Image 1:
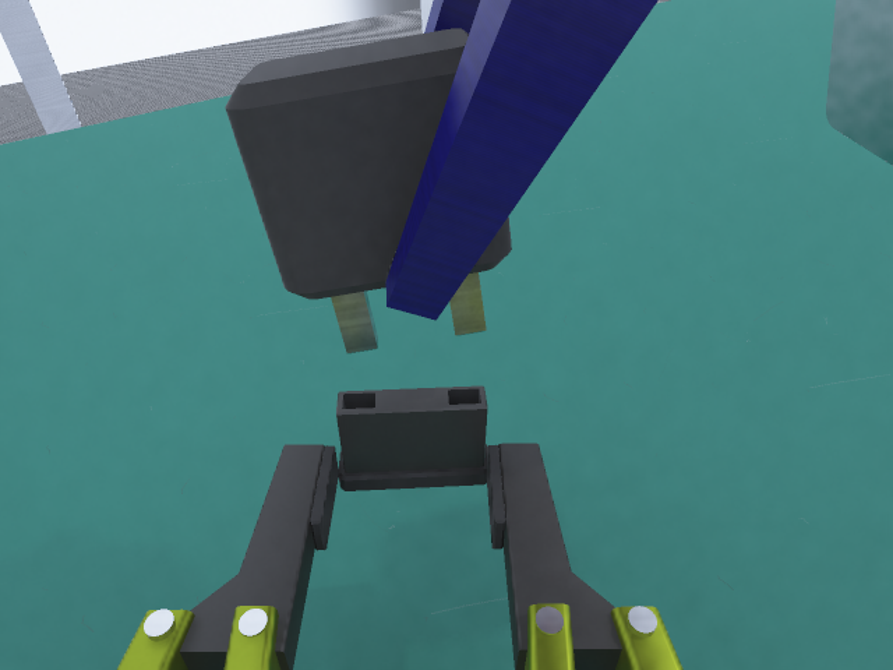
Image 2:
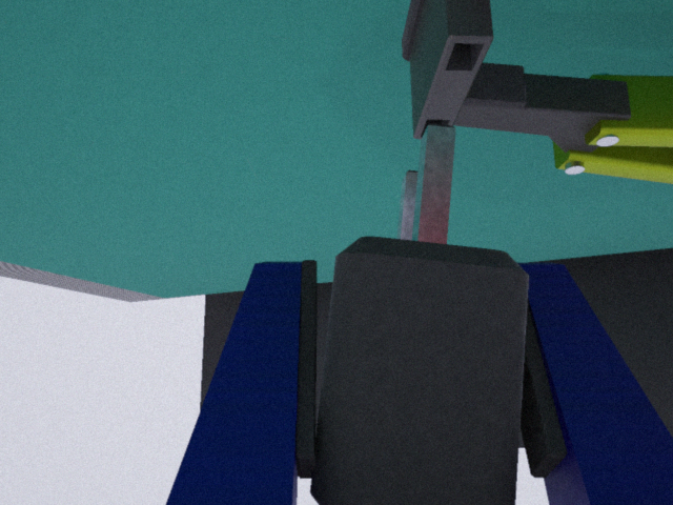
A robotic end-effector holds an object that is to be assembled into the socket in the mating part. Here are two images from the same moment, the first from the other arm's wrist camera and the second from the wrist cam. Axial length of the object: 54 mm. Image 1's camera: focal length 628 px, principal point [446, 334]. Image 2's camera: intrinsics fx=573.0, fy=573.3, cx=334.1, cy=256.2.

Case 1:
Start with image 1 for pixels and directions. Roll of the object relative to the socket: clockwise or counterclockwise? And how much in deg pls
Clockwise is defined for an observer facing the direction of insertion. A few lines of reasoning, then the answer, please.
Across its tip, its midline runs from [348, 350] to [485, 327]
Matched to the socket, that would run from [348, 349] to [485, 327]
So it's rolled about 1° counterclockwise
Answer: counterclockwise, 1°
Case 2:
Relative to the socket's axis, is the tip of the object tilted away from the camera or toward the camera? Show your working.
If it were straight, the object would be seen about 51° from end-on
It's seen about 57° from end-on
Its back end leans 57 - 51 = 6° away from the camera, so its tip points toward the camera
Answer: toward
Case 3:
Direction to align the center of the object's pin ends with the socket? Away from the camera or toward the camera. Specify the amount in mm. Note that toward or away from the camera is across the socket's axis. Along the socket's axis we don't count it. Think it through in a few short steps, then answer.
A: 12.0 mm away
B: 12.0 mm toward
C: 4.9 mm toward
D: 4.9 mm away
Image 1: tip at [416, 338], socket at [411, 398]
Image 2: tip at [425, 155], socket at [447, 96]
Let g be the gap along the axis, d the offset away from image 1's camera, and s the offset to the right in image 1
s ≈ 1.4 mm
In image 1 it looks 12.1 mm out along the axis: 0.71 g + 0.7 d - 0.01 s = 12.1
In image 2 it looks 9.0 mm out along the axis: 0.85 g - 0.14 d - 0.51 s = 9.0
Solving: g = 12.2 mm, d = 4.9 mm
Answer: C
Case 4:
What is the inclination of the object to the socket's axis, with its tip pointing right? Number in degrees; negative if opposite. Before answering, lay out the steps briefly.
Tip at [416, 338]
50 mm back along its center line: [362, 80]
If it were straight, that would be at [408, 84]
The difference has a component of 46.6 px left
At about 6.41 px/mm, that's 46.6 / 6.41 = 7.3 mm
Its back end leans asin(7.3 / 50) = 8° that way, so its tip points right
Answer: 8
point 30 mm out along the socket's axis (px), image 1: [407, 278]
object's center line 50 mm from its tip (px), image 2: [397, 469]
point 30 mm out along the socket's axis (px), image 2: [459, 261]
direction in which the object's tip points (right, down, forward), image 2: [0.11, -0.98, 0.15]
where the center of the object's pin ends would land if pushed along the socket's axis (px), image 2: [421, 91]
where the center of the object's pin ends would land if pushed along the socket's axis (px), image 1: [418, 382]
